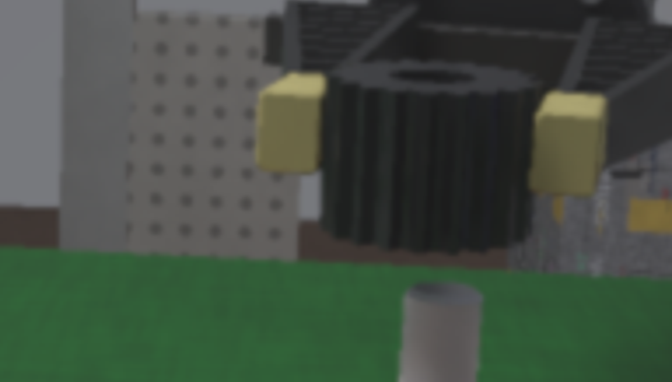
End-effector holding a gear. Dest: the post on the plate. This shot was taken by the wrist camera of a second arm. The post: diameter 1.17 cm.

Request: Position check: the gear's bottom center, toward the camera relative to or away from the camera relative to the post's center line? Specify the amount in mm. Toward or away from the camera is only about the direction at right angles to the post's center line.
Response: Hard to tell from this view: probably between 6.0 mm toward and 4.0 mm away. A closer look or another angle would help.
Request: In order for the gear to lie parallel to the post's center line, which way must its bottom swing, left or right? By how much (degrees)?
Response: 1° left
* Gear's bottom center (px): (424,229)
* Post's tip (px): (444,288)
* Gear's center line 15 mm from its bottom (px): (430,129)
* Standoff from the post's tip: 9.6 mm
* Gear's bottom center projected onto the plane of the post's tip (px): (420,291)
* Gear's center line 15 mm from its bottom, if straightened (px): (431,129)
